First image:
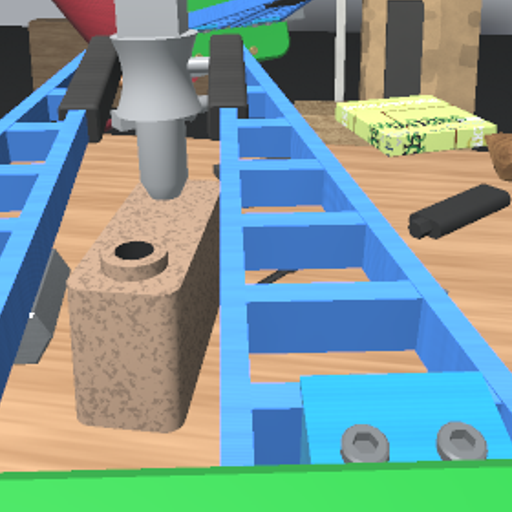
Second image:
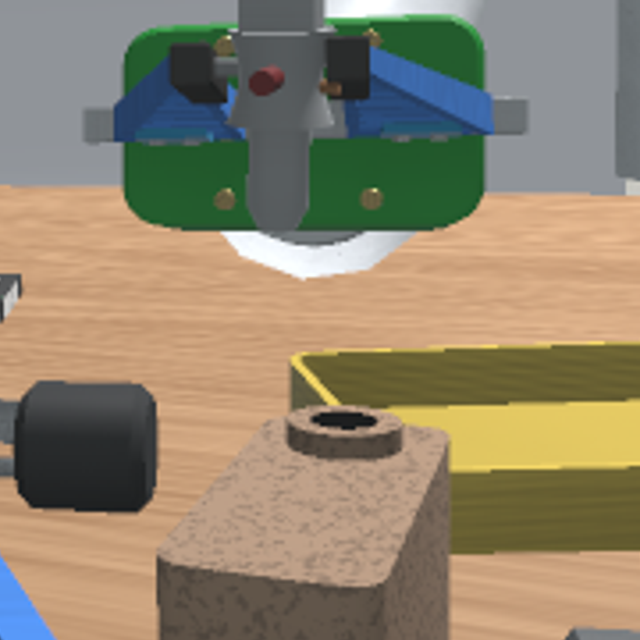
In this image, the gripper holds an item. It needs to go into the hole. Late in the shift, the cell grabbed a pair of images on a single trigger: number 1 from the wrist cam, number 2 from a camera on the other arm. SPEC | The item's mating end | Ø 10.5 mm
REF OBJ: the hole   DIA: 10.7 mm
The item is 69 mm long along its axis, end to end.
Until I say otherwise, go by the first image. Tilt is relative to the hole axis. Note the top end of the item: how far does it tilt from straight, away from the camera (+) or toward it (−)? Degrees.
3°
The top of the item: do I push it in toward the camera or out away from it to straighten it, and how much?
In toward the camera, 3 degrees
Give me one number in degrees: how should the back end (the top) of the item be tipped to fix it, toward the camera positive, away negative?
+3°
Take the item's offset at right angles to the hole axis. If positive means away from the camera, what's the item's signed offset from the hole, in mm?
-28.5 mm
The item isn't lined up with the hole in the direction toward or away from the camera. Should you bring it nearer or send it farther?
Farther
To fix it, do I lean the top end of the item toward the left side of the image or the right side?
Right side
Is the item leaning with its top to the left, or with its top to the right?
Top to the left
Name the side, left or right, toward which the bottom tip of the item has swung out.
right
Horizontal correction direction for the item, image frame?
left
